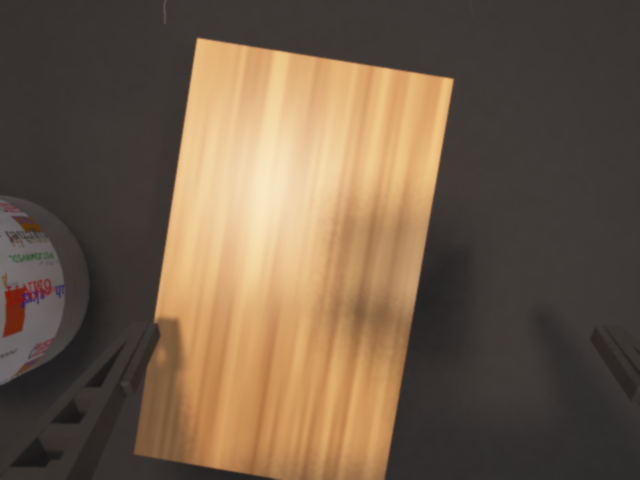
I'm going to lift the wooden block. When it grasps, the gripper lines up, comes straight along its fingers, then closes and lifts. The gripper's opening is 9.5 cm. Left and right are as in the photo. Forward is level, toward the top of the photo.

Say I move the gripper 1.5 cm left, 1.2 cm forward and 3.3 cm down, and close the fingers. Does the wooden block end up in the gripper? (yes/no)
yes
